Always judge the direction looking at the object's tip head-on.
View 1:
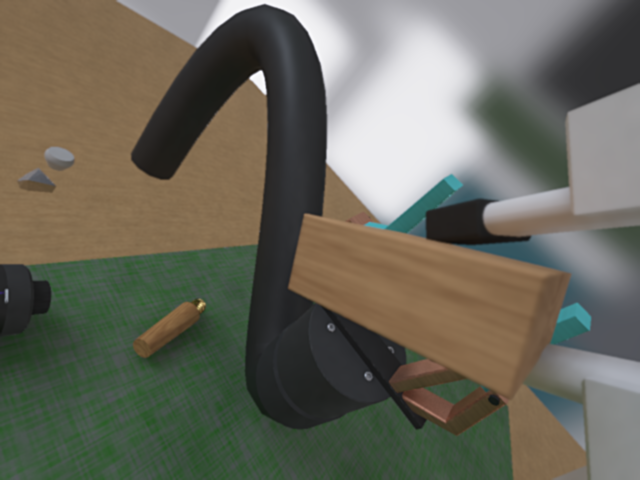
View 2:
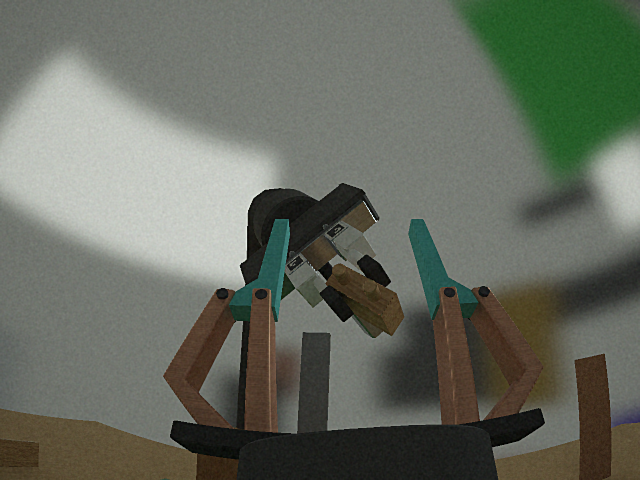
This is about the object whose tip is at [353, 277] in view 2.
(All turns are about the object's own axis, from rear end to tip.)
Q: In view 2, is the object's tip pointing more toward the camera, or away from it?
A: toward

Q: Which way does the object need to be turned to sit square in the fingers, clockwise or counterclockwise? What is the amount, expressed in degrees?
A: 16 degrees clockwise
